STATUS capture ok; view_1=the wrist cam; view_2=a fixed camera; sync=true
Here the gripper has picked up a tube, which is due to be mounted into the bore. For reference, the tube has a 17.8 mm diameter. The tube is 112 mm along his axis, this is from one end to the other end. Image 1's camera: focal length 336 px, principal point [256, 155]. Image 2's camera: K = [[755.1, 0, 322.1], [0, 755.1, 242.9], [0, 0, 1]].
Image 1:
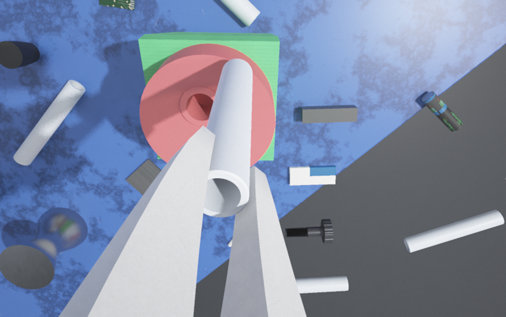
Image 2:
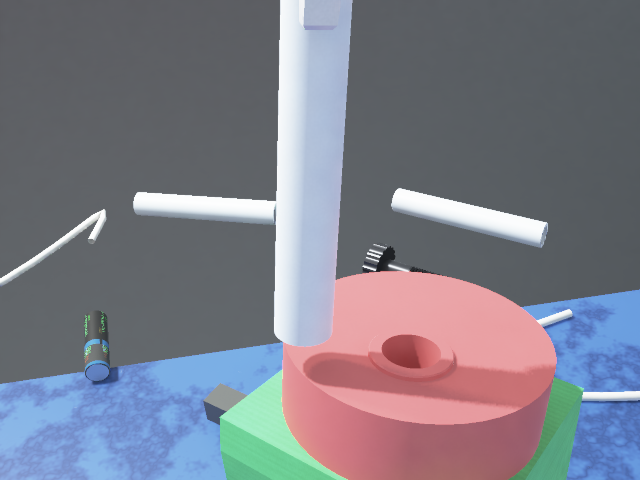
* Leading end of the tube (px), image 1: [237, 74]
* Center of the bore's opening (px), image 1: [200, 107]
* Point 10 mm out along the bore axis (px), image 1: [198, 114]
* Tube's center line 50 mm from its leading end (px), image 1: [231, 109]
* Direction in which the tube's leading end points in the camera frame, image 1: [0.00, -0.53, 0.85]
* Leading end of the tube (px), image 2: [303, 330]
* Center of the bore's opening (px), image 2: [411, 350]
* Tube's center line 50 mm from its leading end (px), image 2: [309, 177]
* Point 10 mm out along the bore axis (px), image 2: [414, 324]
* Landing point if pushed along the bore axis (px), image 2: [301, 360]
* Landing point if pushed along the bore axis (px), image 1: [238, 68]

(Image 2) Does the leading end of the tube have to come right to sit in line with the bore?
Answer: Yes

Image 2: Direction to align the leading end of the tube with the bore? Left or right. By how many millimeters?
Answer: Right, 34.2 mm

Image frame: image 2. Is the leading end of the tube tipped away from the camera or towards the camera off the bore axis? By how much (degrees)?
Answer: 0.0°

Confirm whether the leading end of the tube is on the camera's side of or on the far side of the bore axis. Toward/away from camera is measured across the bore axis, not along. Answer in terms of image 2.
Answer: Camera's side

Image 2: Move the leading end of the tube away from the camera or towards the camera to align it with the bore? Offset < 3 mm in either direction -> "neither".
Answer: Away

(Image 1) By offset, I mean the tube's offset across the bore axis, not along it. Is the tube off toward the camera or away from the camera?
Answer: toward the camera

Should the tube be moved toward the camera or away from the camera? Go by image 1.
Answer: away from the camera
